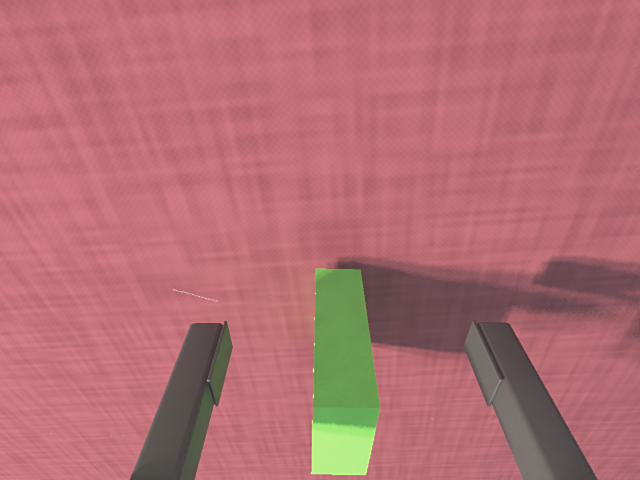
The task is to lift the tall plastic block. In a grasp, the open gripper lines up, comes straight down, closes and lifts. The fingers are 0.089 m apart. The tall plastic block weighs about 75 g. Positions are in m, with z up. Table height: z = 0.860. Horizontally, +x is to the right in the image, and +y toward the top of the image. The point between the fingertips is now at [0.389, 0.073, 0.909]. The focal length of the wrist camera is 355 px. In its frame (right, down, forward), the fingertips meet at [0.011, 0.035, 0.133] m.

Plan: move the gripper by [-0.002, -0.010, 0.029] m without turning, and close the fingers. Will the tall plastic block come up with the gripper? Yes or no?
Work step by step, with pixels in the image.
Open fingertips: [208, 425] and [483, 425]
Their height above the table: 0.079 m
Way in: clear.
Between the pads: nothing. They close 0.006 m short of it.
Answer: No

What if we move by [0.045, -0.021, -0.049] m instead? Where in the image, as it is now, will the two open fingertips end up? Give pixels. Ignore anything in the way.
[342, 287] and [512, 286]
